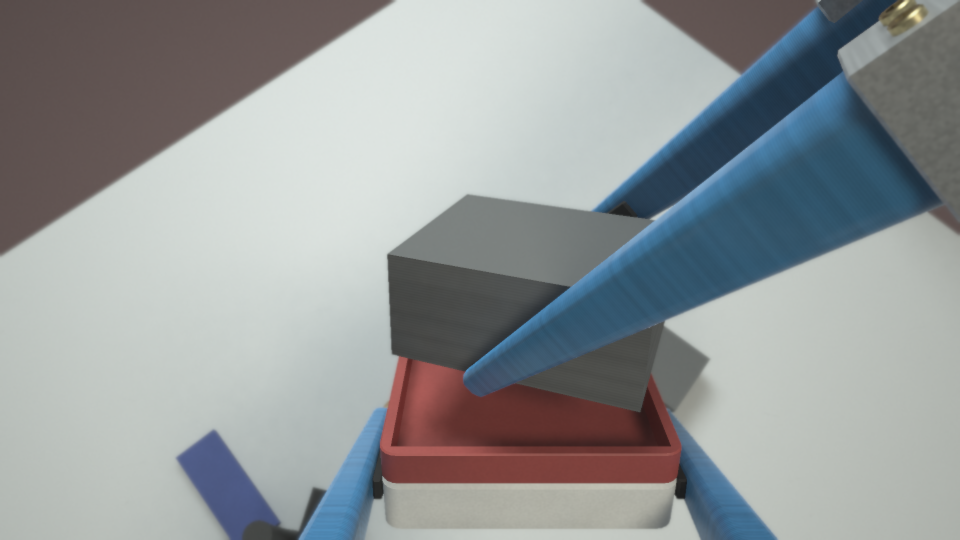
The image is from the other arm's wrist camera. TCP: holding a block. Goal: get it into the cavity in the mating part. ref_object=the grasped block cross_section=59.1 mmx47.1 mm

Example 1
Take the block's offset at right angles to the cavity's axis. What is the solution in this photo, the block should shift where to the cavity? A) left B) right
A
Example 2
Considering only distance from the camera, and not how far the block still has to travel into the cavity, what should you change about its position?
Move it closer to the camera
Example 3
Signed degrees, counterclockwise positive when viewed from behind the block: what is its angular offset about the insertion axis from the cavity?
-21
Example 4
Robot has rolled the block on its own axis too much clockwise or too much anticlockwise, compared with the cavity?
clockwise
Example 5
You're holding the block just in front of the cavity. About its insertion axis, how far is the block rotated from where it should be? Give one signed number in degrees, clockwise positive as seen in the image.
+21°
